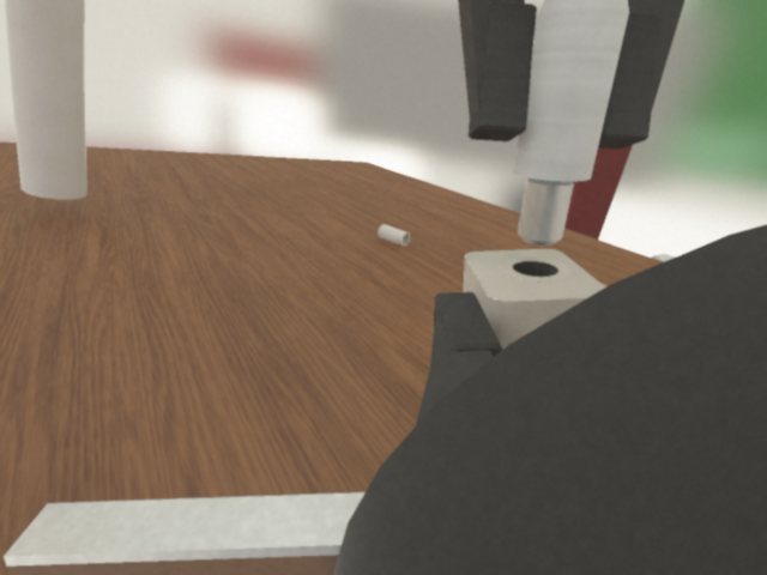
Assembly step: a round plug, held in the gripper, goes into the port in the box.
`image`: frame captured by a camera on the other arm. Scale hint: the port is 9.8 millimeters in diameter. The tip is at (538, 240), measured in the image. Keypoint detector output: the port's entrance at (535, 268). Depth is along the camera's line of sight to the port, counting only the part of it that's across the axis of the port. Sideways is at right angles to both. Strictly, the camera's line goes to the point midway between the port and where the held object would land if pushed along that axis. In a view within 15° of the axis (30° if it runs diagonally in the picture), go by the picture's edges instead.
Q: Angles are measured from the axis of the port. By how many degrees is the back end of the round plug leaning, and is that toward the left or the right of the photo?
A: 3.2°, toward the right.
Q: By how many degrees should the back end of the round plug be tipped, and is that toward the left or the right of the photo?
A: 3.2°, toward the left.
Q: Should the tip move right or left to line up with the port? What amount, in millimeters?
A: Right, 0.1 mm
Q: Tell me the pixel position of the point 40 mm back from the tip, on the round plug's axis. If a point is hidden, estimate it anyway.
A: (579, 21)
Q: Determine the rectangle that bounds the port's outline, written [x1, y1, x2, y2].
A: [512, 260, 558, 277]
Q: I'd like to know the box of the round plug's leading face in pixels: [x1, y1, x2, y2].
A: [523, 236, 553, 245]
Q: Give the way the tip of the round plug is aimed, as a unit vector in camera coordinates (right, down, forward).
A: [-0.02, 0.91, 0.42]
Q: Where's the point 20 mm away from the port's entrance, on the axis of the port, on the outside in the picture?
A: (546, 176)
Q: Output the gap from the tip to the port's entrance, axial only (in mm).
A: 6.4 mm
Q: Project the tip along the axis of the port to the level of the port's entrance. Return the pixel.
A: (534, 268)
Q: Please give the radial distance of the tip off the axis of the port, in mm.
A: 0.2 mm
